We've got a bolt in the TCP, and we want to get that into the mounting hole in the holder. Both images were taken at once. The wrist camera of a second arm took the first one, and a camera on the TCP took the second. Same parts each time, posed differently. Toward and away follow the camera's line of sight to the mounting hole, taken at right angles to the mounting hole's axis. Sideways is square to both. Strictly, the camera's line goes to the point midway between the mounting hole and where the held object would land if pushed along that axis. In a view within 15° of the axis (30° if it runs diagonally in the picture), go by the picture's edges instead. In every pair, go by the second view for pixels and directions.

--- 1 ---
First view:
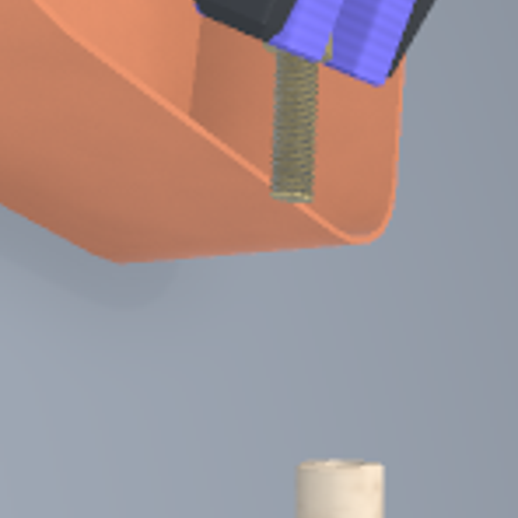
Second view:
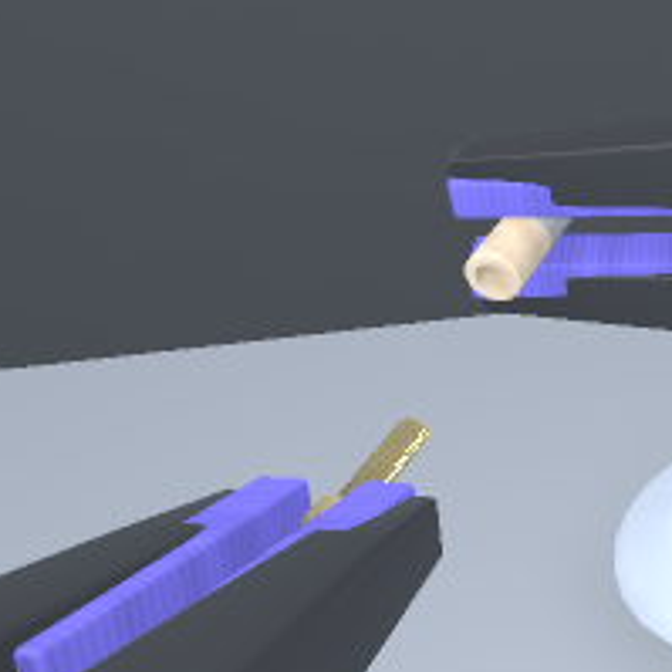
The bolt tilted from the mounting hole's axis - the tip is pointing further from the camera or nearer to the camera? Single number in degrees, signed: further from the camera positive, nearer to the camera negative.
-5.5
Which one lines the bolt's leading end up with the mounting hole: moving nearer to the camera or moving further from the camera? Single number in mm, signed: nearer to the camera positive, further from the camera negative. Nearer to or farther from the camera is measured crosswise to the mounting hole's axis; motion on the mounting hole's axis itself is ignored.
5
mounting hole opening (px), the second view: [491, 278]

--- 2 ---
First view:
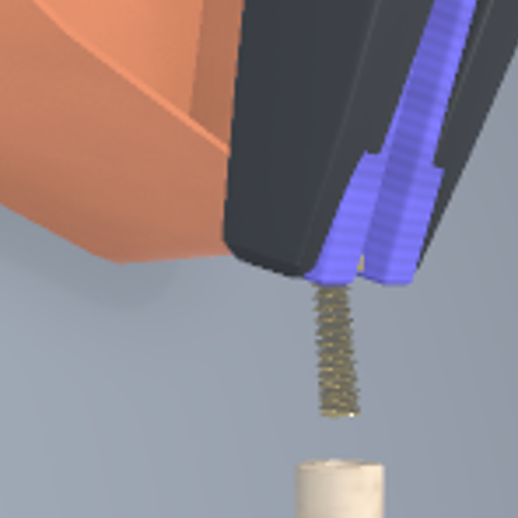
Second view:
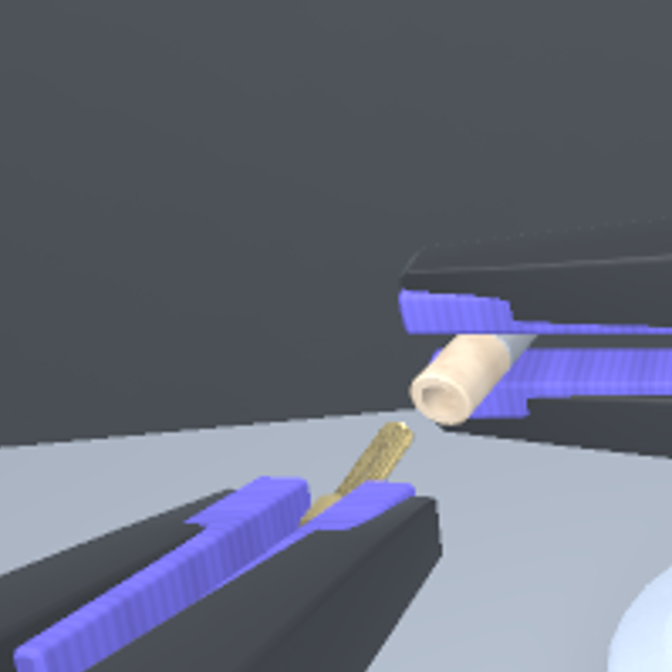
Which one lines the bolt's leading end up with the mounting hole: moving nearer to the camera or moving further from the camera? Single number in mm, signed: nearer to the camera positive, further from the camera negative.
4
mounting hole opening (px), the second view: [439, 401]

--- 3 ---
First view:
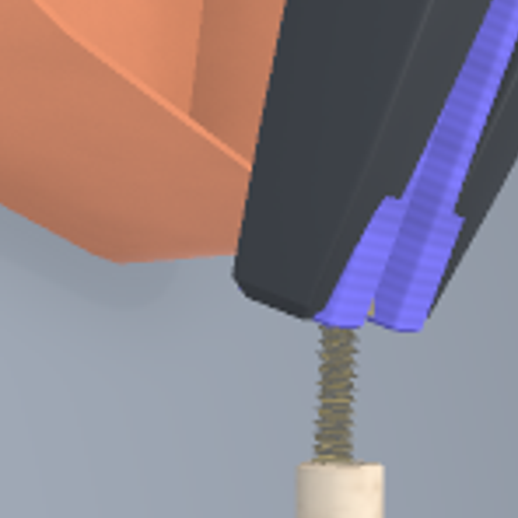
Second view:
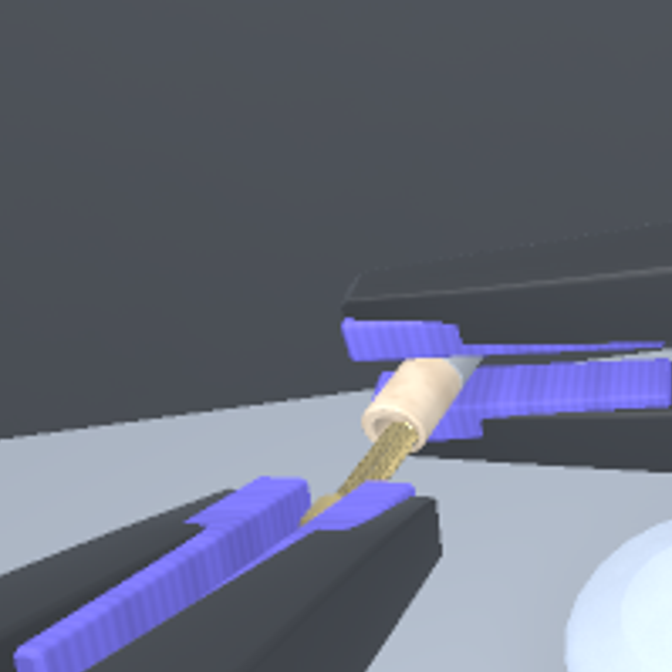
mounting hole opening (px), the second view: [392, 431]

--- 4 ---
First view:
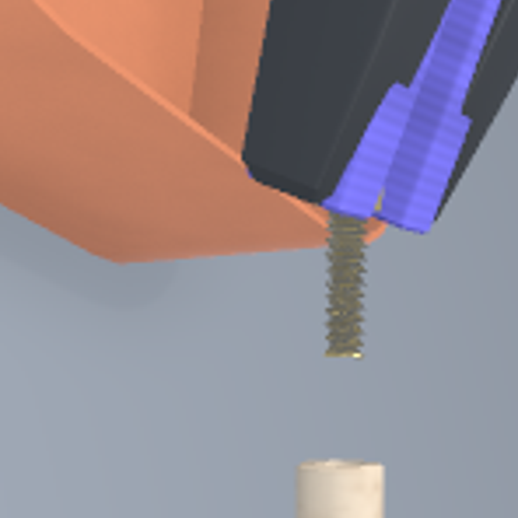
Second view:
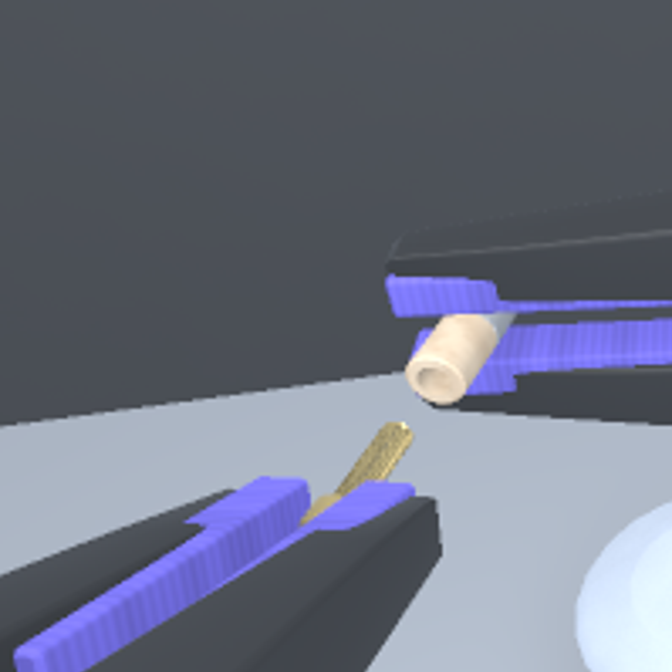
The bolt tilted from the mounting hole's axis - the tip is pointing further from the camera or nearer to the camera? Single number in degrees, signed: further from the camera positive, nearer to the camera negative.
0.0
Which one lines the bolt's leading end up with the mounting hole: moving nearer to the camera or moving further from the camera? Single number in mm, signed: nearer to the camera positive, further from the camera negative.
0
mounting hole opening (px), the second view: [434, 381]

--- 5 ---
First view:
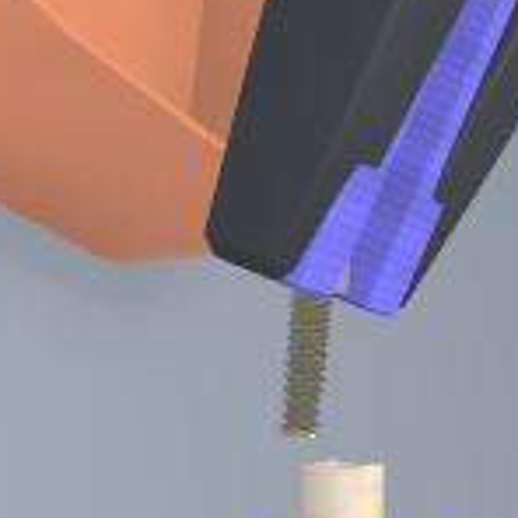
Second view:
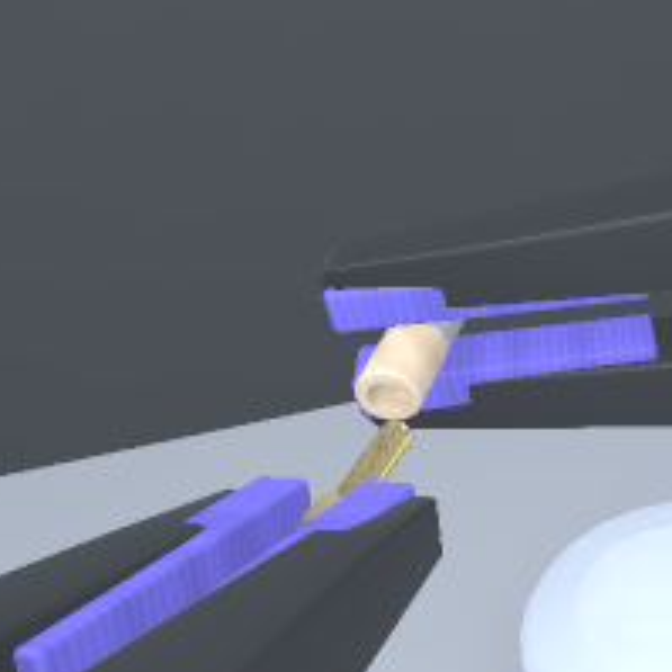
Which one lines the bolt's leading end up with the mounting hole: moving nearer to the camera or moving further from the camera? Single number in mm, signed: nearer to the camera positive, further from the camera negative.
2
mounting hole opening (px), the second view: [386, 397]

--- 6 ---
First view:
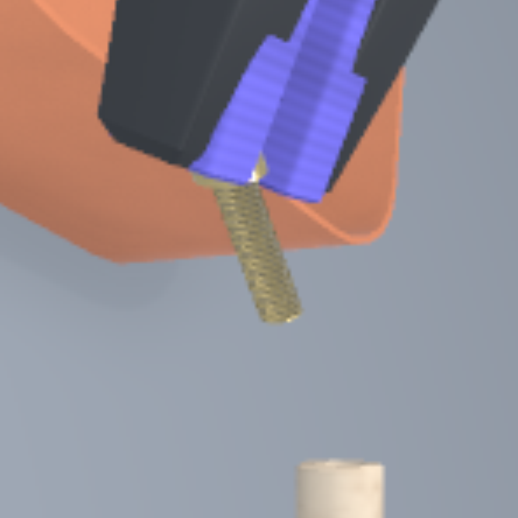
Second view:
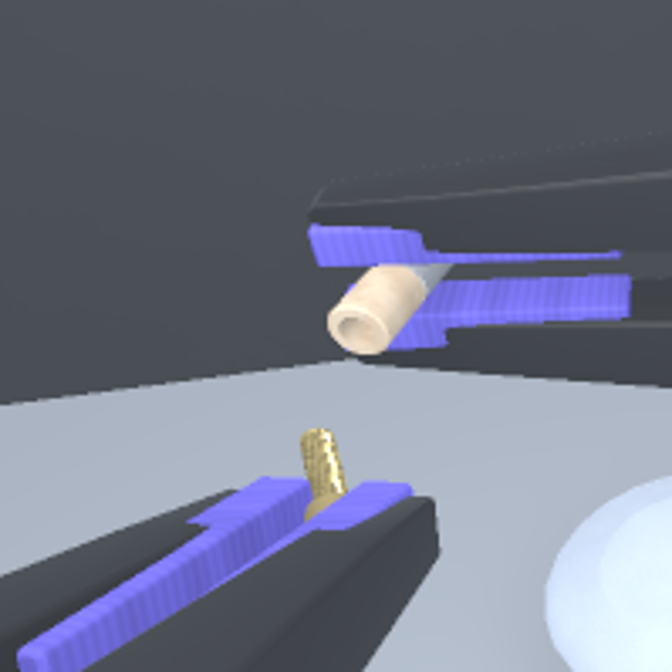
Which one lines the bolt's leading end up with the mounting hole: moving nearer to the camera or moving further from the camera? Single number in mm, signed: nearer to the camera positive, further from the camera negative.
4
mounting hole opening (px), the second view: [357, 332]
